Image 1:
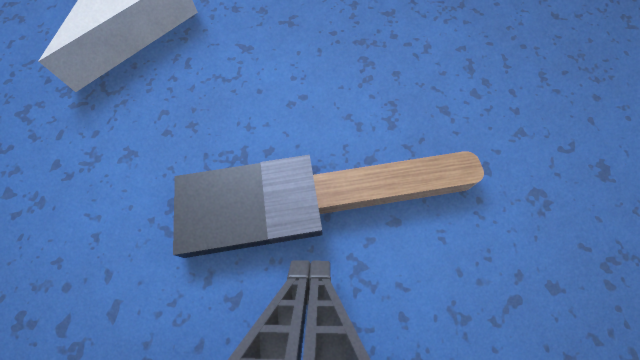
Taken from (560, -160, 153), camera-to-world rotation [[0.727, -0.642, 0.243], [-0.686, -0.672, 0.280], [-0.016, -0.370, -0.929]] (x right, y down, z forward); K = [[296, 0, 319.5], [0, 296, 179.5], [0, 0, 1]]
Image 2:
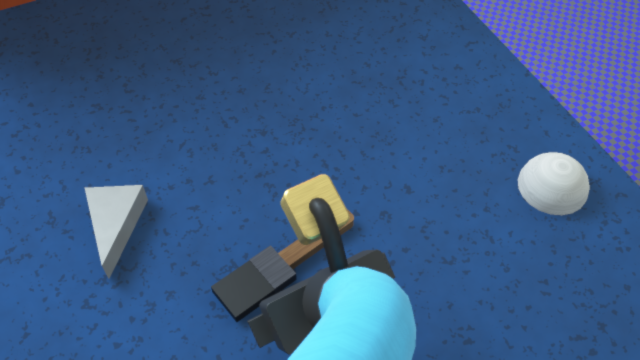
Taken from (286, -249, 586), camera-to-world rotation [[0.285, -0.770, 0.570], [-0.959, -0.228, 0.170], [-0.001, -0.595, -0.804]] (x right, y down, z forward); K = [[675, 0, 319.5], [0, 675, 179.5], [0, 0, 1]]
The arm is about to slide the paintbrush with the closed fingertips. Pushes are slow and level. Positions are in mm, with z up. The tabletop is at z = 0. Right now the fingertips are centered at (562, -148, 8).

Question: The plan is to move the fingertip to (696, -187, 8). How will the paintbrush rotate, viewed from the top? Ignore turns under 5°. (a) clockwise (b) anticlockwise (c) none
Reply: c
